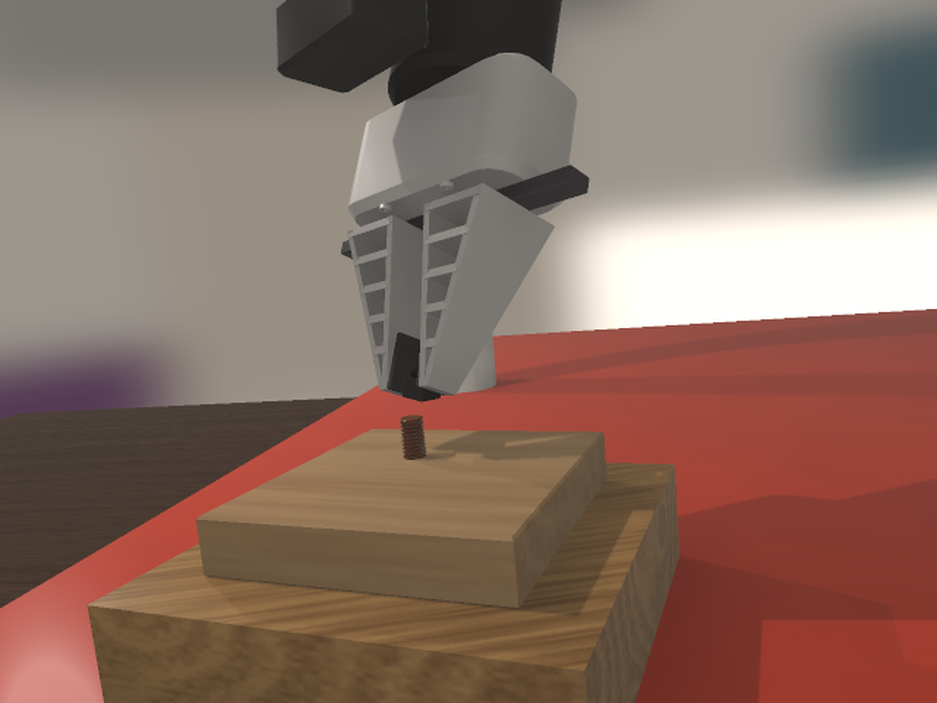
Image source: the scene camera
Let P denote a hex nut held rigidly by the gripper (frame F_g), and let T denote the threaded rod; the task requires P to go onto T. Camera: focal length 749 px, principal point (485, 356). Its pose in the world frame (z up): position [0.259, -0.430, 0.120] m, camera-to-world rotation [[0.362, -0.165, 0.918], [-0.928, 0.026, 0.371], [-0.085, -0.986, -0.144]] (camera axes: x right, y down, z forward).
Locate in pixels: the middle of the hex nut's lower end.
(420, 393)
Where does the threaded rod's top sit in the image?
(411, 417)
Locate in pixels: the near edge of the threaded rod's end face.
(411, 420)
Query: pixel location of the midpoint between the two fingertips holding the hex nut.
(416, 392)
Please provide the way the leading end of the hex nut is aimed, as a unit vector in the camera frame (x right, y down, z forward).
[-0.11, 0.93, 0.34]
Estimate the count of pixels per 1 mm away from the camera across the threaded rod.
0.6
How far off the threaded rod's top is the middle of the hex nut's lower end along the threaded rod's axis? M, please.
0.0062 m
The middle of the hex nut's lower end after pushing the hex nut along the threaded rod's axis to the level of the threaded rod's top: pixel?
(422, 411)
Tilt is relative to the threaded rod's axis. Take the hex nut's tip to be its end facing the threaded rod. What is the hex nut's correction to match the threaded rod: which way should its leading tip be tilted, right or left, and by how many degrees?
Right, 9 degrees
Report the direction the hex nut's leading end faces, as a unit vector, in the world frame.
[0.12, 0.25, -0.96]
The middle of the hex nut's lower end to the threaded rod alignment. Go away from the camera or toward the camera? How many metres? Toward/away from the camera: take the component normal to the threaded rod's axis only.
Hard to tell from this view: probably between 0.0140 m toward and 0.0040 m toward. I'd look again from closer, or from another side.
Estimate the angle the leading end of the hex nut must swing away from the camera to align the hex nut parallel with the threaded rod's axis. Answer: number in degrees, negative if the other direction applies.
-13
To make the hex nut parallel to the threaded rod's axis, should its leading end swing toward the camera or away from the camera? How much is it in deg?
toward, 13°
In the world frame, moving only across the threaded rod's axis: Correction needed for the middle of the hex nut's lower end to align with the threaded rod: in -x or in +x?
-x
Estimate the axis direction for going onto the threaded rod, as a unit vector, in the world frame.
[0.00, 0.00, -1.00]
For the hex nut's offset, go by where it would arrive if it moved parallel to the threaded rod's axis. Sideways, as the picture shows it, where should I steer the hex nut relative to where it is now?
Further left
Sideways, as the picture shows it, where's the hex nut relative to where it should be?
Too far right
